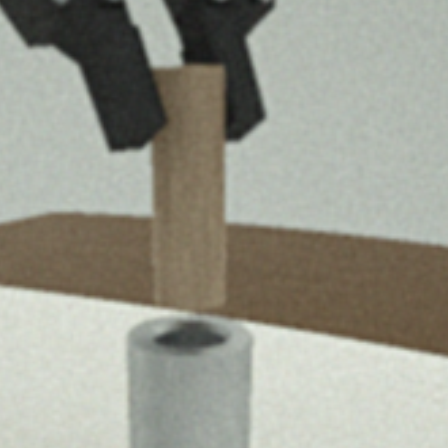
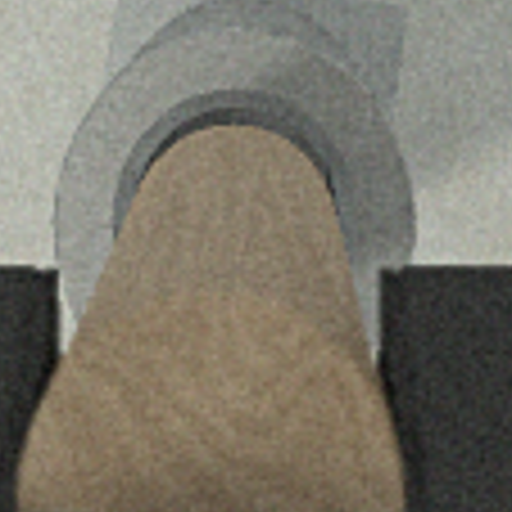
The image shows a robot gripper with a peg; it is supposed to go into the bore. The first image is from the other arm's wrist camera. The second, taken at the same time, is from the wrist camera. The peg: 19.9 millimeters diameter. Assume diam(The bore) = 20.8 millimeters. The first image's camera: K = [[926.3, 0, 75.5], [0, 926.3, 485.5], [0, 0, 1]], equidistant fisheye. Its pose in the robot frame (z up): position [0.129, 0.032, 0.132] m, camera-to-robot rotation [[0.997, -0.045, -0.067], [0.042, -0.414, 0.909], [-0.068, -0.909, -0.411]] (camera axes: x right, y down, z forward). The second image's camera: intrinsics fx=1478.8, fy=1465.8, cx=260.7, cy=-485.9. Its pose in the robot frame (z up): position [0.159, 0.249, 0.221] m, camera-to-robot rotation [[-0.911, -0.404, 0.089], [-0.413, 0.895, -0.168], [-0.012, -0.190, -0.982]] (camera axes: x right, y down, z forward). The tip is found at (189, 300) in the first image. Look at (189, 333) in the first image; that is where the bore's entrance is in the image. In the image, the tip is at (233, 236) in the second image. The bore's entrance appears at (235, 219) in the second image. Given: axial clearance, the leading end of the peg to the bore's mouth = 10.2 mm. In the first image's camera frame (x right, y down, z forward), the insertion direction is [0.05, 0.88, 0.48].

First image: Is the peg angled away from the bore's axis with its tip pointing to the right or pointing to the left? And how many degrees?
0°
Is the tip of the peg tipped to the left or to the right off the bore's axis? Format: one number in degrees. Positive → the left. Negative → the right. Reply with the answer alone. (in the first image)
0
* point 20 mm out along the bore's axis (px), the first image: (189, 266)
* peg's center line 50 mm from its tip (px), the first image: (187, 124)
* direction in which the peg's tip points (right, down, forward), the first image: [0.05, 0.88, 0.48]
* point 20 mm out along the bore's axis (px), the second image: (231, 264)
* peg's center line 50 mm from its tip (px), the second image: (218, 405)
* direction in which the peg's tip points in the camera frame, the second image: [0.00, 0.27, 0.96]
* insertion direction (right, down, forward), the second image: [0.00, 0.26, 0.96]
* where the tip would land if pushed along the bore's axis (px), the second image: (234, 215)
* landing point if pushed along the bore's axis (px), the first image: (190, 334)
